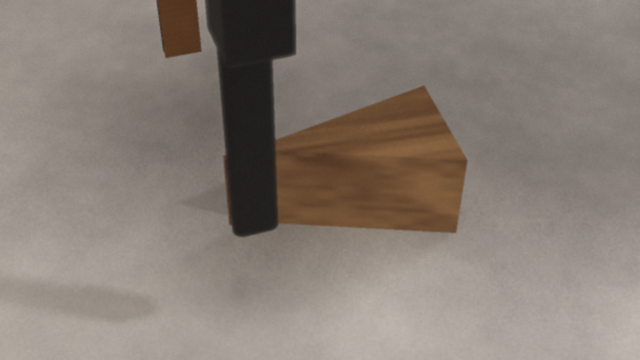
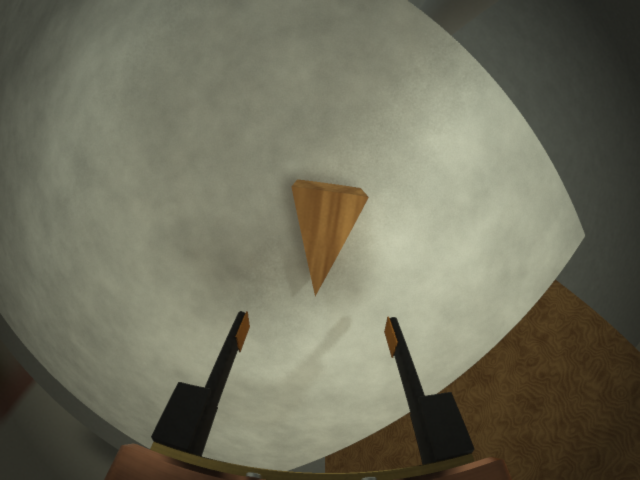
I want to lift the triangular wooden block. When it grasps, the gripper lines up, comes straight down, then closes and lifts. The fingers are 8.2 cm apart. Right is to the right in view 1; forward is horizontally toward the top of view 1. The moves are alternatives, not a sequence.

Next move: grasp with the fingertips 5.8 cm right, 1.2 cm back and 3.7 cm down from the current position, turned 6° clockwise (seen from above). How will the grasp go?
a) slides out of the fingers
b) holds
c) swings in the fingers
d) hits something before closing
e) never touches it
d

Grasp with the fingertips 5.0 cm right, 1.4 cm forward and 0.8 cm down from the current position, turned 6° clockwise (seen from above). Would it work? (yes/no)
no

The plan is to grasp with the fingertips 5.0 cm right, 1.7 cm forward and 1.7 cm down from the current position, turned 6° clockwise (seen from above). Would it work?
Yes

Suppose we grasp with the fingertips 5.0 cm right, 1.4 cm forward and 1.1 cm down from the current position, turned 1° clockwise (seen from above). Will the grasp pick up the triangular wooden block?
No.

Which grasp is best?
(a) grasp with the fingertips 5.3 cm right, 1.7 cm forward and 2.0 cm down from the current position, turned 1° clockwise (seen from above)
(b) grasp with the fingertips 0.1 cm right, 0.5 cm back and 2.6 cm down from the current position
(a)

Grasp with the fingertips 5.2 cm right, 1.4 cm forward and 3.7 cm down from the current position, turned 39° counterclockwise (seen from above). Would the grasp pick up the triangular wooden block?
Yes.

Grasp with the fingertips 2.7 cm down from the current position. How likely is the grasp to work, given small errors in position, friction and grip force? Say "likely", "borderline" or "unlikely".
unlikely

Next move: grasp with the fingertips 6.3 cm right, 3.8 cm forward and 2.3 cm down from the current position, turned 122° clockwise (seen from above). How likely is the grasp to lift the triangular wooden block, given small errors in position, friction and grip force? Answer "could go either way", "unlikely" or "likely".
could go either way

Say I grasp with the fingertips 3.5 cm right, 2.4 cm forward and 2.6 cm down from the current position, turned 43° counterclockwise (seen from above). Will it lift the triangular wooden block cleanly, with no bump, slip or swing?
No
